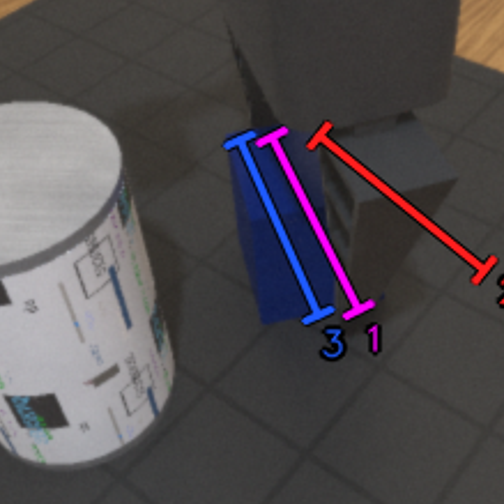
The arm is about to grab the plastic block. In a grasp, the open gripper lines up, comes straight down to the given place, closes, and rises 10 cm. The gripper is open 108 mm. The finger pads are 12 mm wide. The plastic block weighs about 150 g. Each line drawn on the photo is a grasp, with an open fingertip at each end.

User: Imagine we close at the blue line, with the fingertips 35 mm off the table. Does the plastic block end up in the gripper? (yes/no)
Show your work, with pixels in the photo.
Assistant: Open fingertips: (239, 139) and (318, 315)
Way in: clear.
The fingers overlap it by 26 mm from their tips.
Width at the pads: 52 mm
Once gripped, the pads press on it about 5° from head-on.
Weight: about 150 g
Center of mass: (306, 218), 13 mm horizontally from the middle of where it's gripped
The pads can hold that.
Answer: yes
